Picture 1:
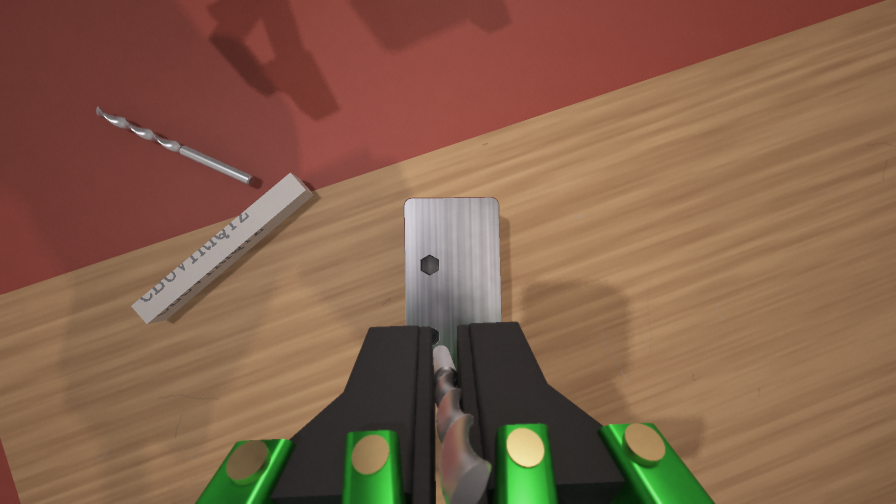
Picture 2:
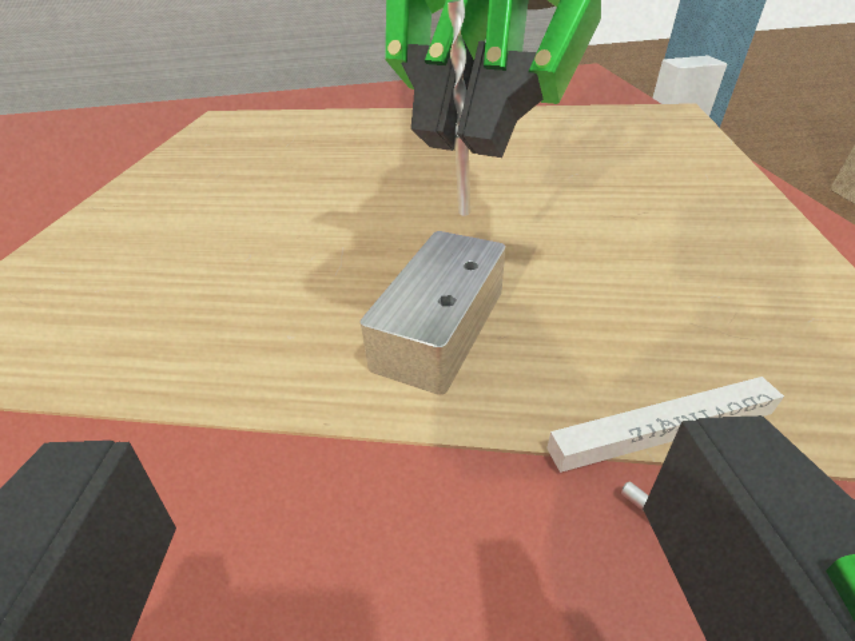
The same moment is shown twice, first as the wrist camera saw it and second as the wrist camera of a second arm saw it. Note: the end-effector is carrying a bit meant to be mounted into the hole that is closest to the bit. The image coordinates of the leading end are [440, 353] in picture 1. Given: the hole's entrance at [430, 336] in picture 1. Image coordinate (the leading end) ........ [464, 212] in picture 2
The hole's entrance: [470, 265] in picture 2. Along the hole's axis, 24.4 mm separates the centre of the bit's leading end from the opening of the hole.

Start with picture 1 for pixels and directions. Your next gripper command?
Swing the bit's tail end 6 deg toward the bottom of the picture, pivoting on its leading end. Shift the bit 3 mm to the left. Then guide it straight in.
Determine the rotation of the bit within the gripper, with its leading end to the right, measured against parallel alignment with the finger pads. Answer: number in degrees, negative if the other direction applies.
-2
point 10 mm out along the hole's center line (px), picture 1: [430, 343]
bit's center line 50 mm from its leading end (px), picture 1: [452, 408]
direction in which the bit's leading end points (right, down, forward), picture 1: [-0.05, 0.14, 0.99]
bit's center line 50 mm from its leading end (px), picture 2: [459, 78]
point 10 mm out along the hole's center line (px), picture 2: [471, 245]
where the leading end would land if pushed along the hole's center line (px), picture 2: [463, 264]
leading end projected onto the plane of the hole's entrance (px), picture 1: [439, 336]
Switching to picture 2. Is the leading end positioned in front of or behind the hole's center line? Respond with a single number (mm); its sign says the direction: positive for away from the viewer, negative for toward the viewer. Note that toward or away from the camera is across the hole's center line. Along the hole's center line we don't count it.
+1
